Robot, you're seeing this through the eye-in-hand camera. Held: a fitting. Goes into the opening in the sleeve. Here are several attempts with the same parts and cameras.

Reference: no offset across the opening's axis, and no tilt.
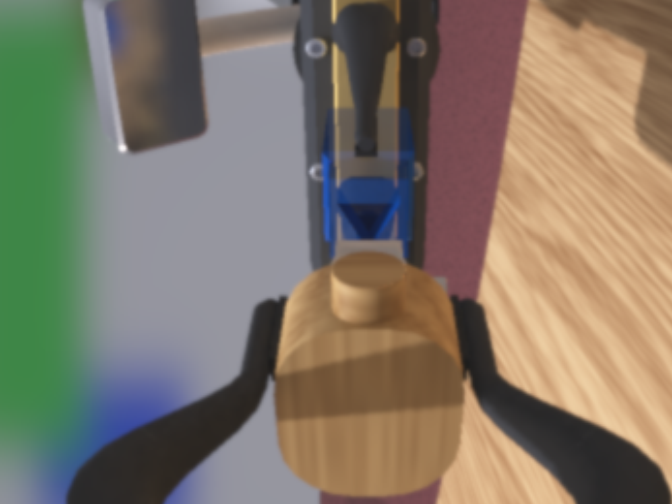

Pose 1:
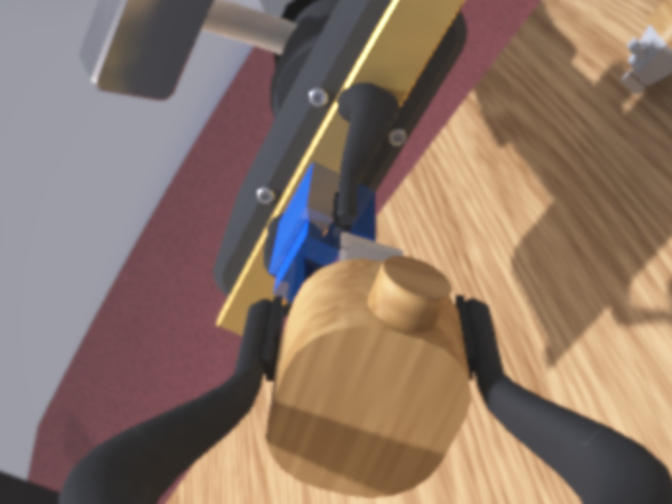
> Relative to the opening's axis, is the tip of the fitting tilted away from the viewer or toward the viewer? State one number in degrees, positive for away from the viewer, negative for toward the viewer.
0

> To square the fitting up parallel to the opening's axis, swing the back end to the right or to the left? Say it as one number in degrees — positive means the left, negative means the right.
0

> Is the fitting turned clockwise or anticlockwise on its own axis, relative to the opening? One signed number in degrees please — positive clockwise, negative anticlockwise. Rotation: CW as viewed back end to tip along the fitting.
-10

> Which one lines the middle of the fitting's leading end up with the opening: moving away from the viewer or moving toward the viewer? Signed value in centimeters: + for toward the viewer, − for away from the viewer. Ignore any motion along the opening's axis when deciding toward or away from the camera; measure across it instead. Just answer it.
-2.3

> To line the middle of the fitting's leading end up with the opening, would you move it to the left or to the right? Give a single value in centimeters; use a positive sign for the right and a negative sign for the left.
-0.9

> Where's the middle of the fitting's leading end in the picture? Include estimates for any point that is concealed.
[366, 255]

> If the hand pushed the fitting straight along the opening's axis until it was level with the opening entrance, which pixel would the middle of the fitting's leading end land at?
[366, 185]
